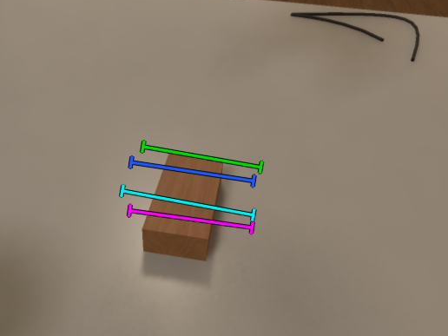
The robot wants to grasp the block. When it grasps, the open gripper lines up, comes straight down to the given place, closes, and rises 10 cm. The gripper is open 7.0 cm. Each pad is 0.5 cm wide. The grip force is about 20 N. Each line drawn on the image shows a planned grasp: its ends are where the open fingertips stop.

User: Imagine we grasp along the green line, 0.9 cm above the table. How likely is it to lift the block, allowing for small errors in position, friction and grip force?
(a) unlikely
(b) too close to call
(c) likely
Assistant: a
